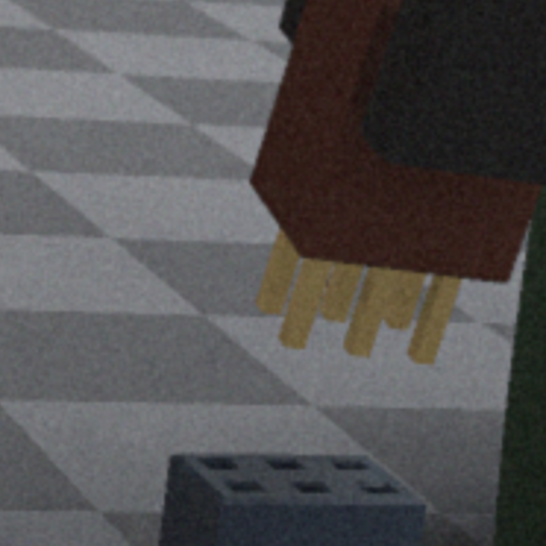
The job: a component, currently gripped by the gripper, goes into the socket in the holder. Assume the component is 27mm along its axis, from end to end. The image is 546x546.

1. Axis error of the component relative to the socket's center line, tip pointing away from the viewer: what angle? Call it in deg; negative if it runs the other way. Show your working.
If it were straight, the component would be seen about 76° from end-on
It's seen about 67° from end-on
Its tail end leans 76 - 67 = 9° toward the viewer, so its tip points away from the viewer
Final answer: 9
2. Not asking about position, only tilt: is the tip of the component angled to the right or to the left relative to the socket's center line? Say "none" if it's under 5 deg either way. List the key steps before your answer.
Tip at (343, 333)
10 mm back along its center line: (385, 209)
If it were straight, that would be at (361, 197)
The difference has a component of 25.0 px to the right
At about 14.18 px/mm, that's 25.0 / 14.18 = 1.8 mm
Its tail end leans asin(1.8 / 10) = 10° that way, so its tip points to the left
Final answer: left
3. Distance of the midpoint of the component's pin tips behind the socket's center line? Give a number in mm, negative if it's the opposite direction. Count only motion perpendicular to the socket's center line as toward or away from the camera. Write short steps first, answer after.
Tip at (343, 333), socket at (297, 475)
Gap along the axis ≈ 10.6 mm
Pushed straight in, it lands at (325, 476)
Its miss has a component of 2.8 px away from the viewer
Scale that way ≈ 4.03 px/mm
Offset = 2.8 / 4.03 = 0.7 mm
Final answer: 0.7
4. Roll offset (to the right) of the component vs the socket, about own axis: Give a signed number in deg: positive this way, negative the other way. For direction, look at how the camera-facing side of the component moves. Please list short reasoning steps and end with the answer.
Across its tip, its midline runs from (269, 324) to (416, 342)
Matched to the socket, that would run from (269, 324) to (416, 342)
So it's rolled about 0°
Final answer: 0
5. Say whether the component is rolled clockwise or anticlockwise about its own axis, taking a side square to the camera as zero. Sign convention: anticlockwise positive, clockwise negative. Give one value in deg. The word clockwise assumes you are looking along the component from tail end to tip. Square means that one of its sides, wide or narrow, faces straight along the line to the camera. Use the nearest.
28
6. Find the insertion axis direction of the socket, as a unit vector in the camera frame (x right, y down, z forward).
[-0.12, 0.98, 0.15]
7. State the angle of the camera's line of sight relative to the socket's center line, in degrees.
73 deg
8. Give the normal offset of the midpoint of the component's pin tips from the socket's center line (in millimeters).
2.1 mm
